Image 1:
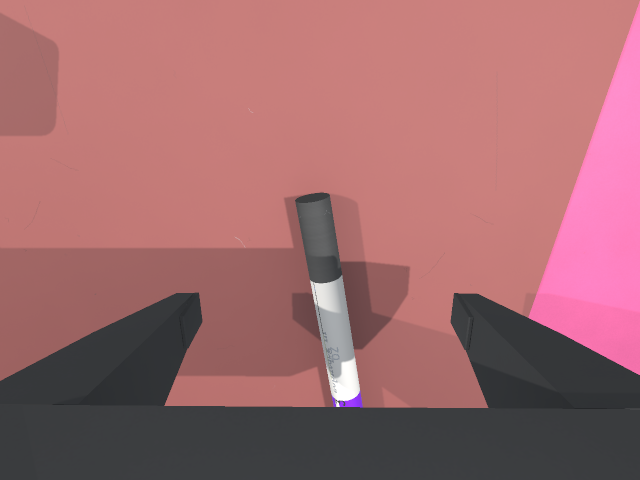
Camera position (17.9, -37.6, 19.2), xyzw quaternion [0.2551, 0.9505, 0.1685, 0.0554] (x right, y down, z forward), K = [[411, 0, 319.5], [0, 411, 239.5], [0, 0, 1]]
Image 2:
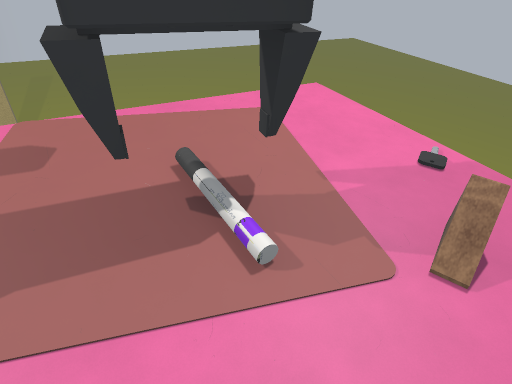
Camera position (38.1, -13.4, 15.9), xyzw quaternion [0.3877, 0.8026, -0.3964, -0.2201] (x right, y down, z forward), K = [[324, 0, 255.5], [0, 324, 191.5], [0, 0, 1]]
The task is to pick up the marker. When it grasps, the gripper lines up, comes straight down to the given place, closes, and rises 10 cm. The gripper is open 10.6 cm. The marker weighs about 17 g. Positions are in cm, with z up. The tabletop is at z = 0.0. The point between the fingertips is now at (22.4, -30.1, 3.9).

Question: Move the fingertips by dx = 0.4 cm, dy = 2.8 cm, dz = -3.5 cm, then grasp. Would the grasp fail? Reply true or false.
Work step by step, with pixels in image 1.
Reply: Open fingertips: (244, 318) and (447, 318)
Their height above the table: 0.4 cm
Way in: clear.
The fingers overlap it by 1.2 cm from their tips.
Width at the pads: 1.6 cm
Once gripped, the pads press on it head-on.
Weight: about 17 g
Center of mass: (334, 327), 0.3 cm horizontally from the middle of where it's gripped
The pads can hold that.
Answer: false

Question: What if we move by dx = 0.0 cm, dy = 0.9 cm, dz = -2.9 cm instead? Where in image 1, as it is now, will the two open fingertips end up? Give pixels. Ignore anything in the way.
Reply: (228, 291) and (442, 292)

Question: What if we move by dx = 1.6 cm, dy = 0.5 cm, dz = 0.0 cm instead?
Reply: (178, 332) and (421, 333)

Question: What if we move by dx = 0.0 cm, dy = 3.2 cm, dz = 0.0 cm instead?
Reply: (242, 360) and (481, 362)

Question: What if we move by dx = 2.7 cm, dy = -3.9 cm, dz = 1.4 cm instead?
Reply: (71, 277) and (351, 278)

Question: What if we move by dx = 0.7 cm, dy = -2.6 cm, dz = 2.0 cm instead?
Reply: (127, 289) and (419, 290)
